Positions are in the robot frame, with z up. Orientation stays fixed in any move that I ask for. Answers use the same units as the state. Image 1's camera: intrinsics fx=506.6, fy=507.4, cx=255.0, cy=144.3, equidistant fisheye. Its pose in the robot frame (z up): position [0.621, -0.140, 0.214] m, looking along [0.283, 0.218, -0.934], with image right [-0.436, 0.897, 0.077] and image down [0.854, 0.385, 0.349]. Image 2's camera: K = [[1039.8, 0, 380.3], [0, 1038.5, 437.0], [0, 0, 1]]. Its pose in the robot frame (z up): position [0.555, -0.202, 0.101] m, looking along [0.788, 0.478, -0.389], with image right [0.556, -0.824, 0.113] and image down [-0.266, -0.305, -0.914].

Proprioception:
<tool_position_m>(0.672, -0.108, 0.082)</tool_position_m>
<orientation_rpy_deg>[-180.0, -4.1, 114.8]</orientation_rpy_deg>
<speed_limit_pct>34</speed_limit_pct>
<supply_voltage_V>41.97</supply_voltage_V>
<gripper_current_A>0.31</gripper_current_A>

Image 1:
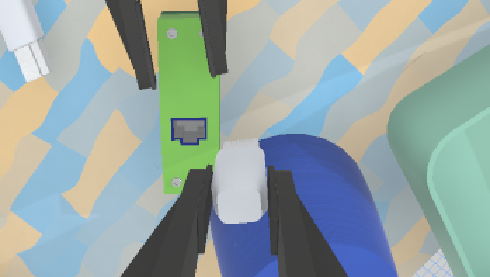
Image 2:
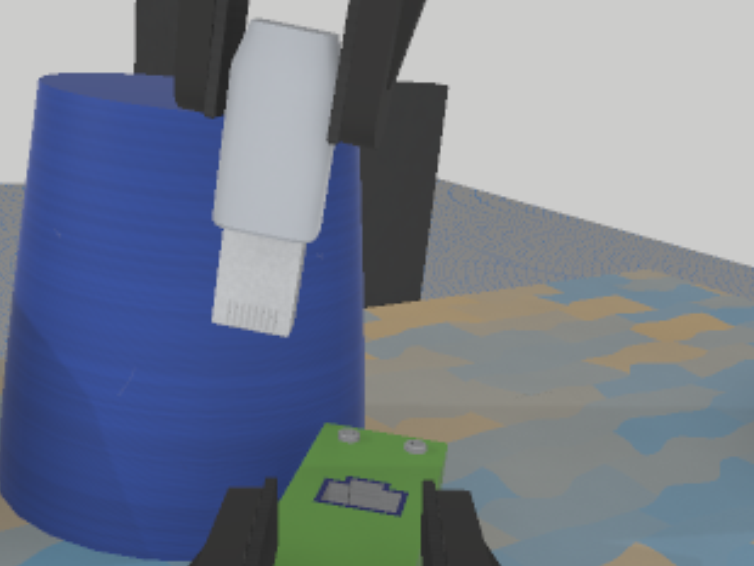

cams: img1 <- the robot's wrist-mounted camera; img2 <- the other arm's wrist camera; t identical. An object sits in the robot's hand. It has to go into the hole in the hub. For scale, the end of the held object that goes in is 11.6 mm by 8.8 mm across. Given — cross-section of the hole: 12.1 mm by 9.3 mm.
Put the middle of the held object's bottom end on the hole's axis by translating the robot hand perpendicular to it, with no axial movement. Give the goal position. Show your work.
Now at (0.672, -0.108, 0.082)
Move by (0.010, -0.017, 0.000)
x: 0.672 + 0.010 = 0.682
y: -0.108 - 0.017 = -0.125
z: 0.082 + 0.000 = 0.082
So: (0.682, -0.125, 0.082)
